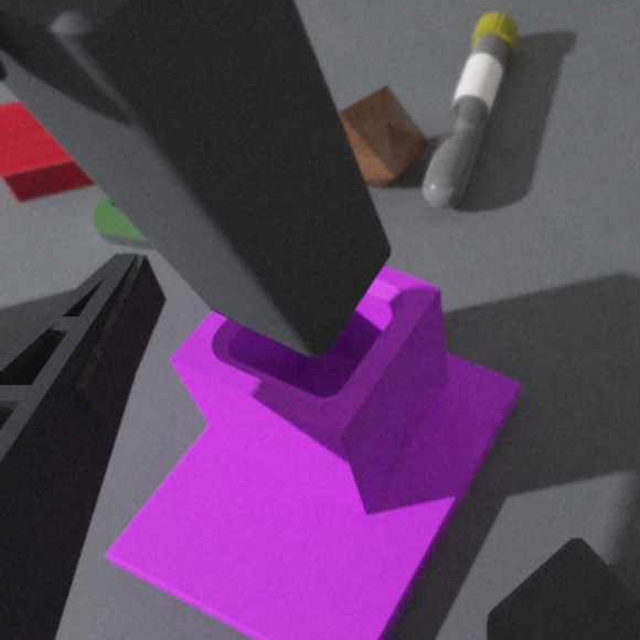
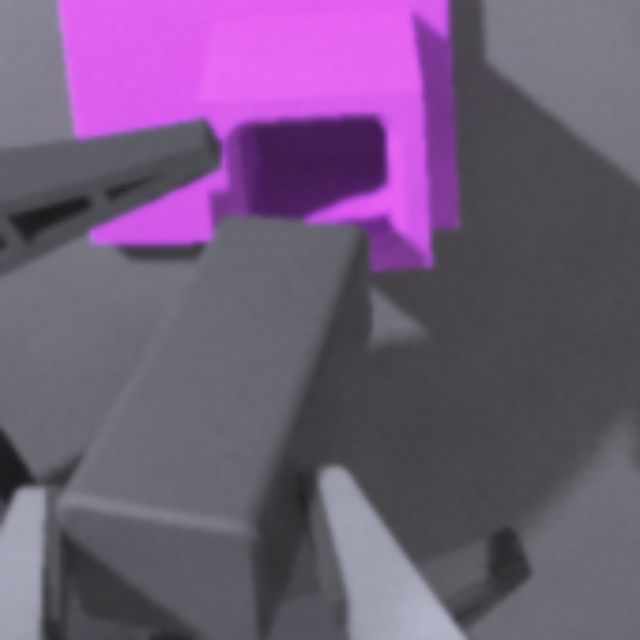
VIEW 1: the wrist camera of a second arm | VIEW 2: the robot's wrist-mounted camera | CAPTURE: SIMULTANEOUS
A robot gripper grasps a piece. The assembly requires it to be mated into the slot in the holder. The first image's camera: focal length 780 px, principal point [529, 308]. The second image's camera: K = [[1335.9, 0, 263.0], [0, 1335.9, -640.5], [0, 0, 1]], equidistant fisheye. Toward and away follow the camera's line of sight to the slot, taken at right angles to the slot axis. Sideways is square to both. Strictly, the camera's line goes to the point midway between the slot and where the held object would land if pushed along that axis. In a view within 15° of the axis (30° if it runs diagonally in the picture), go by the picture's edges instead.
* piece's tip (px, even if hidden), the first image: [302, 277]
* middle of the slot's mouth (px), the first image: [310, 322]
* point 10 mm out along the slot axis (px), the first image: [298, 284]
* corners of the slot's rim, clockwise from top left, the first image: [293, 256], [399, 298], [329, 396], [216, 346]
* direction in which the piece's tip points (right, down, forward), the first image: [0.04, 0.44, 0.90]
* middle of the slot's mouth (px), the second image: [316, 188]
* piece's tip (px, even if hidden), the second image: [296, 276]
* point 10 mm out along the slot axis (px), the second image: [316, 224]
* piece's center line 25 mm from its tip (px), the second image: [249, 386]
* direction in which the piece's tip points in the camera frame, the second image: [0.24, 0.07, 0.97]
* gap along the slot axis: 1.71 cm
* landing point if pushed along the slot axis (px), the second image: [299, 213]
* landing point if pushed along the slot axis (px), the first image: [322, 344]

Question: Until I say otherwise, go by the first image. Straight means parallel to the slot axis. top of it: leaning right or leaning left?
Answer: left

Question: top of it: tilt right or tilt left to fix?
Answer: right

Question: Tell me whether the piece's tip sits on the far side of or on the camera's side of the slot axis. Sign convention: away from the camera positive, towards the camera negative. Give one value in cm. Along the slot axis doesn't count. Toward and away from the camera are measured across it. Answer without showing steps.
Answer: -0.50

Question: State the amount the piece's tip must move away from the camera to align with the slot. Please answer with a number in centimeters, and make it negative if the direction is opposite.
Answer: 0.50

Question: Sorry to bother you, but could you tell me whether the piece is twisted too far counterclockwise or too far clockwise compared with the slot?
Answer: Clockwise

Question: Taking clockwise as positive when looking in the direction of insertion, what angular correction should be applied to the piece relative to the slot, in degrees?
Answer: -2°

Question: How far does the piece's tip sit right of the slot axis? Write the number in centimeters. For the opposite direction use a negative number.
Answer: 0.08

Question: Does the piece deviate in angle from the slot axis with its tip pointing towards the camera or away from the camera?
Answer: away

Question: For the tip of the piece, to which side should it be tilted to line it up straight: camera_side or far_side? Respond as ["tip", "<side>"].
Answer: ["tip", "camera_side"]

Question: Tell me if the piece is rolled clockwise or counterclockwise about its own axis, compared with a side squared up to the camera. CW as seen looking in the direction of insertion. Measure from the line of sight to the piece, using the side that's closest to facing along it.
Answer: counterclockwise

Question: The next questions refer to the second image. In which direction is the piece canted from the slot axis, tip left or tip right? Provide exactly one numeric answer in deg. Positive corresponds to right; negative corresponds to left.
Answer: 11

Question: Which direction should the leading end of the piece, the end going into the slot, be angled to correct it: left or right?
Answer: left
